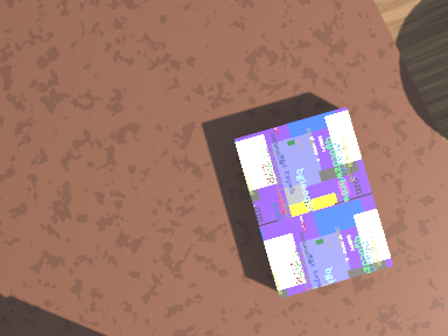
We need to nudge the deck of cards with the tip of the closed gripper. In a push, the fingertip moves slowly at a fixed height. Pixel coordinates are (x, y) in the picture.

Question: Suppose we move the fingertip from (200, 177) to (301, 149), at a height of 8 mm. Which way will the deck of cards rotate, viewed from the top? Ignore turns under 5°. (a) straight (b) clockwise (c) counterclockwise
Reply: b
